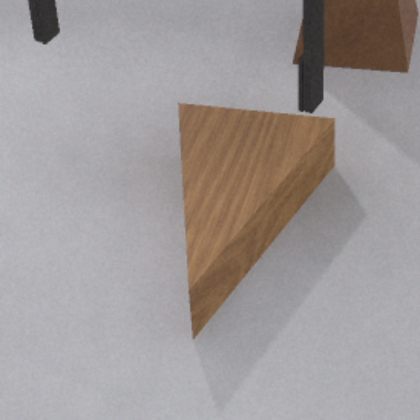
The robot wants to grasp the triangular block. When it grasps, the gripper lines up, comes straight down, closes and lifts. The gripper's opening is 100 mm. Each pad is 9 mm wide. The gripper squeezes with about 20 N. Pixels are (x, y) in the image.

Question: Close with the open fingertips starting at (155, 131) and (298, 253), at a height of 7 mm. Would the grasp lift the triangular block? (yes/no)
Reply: yes
